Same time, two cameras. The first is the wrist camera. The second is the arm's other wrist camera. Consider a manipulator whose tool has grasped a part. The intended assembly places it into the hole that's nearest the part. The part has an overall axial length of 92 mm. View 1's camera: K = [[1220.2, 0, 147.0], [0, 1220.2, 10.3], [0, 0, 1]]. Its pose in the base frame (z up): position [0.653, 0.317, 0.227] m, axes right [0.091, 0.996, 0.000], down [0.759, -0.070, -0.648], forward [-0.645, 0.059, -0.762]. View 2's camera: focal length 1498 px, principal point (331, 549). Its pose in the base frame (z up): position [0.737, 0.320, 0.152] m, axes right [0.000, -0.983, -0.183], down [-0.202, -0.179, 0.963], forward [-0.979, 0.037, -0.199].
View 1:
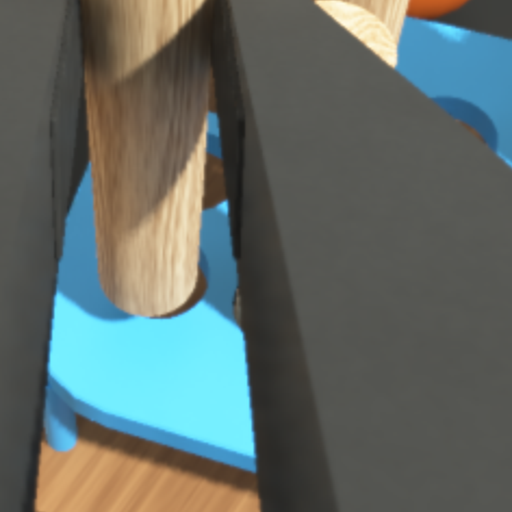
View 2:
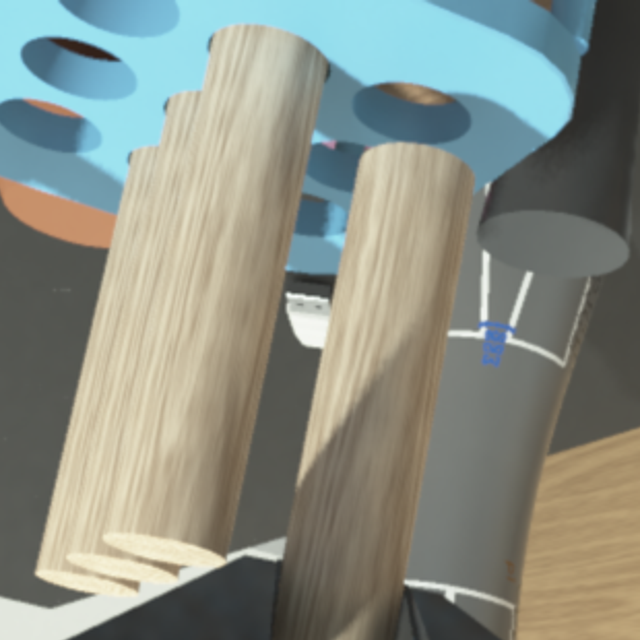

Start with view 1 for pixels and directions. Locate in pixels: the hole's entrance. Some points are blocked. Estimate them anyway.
(159, 272)
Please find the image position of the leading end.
(147, 270)
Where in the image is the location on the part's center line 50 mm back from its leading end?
(147, 57)
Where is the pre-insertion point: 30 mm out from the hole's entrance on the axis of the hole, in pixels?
(161, 162)
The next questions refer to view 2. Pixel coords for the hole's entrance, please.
(411, 114)
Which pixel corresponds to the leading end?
(417, 172)
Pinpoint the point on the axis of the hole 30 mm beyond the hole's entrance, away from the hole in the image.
(368, 339)
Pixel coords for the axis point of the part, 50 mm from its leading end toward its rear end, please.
(342, 573)
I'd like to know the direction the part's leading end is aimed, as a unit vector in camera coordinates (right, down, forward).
[0.18, -0.96, 0.22]
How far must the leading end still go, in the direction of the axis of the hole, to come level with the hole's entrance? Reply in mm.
9.9 mm
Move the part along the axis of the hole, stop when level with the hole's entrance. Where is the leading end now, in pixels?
(431, 98)
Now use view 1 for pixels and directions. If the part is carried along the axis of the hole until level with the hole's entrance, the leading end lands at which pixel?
(147, 303)
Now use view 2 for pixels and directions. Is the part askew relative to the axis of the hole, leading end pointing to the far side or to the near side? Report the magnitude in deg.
far side, 1°
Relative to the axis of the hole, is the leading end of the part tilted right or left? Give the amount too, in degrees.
0°
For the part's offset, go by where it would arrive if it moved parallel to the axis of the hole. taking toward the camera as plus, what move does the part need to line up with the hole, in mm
-4.9 mm
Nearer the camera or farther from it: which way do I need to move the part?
Farther from it.
